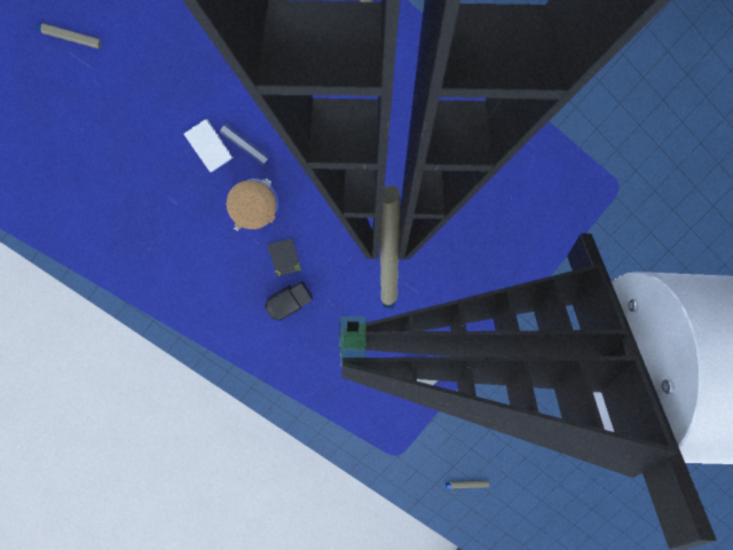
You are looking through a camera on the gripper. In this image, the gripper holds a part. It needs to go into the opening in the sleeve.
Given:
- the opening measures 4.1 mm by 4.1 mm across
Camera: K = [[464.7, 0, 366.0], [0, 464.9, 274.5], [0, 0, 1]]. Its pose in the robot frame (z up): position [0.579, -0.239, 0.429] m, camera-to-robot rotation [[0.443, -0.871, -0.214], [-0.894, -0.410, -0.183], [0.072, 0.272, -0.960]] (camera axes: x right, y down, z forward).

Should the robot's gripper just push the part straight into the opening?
Not yet. Tilt the part's back end 3° right, pivoting on its leading end. Twist it 13° counterclockwise, as seen from its back end. Shift the part 12 mm left and 2 mm towards the camera. Then push it straight in.

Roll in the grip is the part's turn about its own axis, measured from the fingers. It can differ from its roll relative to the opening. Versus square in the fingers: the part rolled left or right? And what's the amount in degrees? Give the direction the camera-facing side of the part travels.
Hard to tell from this view: probably between 29° left and 2° right. A closer look or another angle would help.

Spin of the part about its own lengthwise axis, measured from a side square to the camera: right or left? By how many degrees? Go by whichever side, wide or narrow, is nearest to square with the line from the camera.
Unclear from this view: probably between 26° left and 5° right. I'd look again from closer, or from another side.

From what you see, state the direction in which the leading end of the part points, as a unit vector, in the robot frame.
[-0.70, -0.43, -0.57]

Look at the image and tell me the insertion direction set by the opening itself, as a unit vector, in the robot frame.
[-0.72, -0.39, -0.58]

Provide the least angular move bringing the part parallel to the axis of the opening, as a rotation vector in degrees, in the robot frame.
[2, 0, -2]

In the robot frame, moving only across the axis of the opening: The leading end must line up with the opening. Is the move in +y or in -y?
+y

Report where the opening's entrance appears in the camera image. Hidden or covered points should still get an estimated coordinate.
(352, 326)

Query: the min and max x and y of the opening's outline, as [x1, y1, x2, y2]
[346, 321, 358, 331]

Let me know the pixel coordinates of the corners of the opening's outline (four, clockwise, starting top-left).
(347, 321), (358, 321), (358, 331), (346, 331)

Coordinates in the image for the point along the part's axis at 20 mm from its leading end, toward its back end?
(389, 266)

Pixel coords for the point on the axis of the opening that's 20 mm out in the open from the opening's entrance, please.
(352, 292)

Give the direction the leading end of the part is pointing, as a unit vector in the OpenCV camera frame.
[0.04, 0.63, 0.78]

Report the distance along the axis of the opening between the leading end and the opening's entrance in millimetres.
11 mm

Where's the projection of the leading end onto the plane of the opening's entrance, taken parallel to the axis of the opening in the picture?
(387, 322)

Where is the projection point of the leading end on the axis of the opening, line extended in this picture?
(352, 308)
